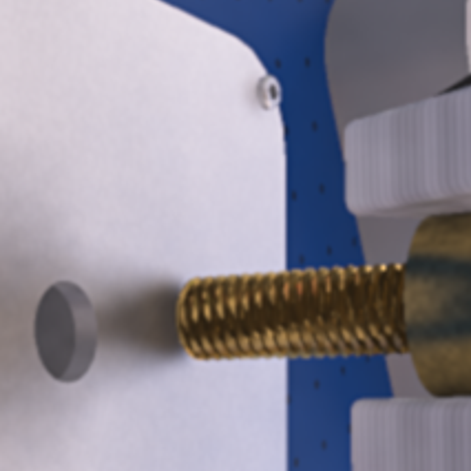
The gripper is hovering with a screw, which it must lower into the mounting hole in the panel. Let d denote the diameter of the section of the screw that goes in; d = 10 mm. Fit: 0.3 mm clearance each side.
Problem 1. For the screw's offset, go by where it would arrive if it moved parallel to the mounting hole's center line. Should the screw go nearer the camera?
Yes

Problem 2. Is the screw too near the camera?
No

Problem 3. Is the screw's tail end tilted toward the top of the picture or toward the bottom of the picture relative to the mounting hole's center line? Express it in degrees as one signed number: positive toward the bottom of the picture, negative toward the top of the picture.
0

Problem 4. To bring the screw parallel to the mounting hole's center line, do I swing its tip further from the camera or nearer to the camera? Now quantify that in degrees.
1 degree further

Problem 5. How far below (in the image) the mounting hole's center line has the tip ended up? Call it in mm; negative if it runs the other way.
-1
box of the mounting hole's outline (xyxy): [34, 280, 97, 382]
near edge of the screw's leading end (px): (174, 320)
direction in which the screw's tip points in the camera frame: [-0.84, 0.02, 0.55]
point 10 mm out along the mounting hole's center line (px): (147, 327)
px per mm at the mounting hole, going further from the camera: 6.0
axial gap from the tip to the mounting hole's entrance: 1 mm
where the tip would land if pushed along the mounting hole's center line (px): (185, 319)
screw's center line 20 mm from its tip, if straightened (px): (353, 310)
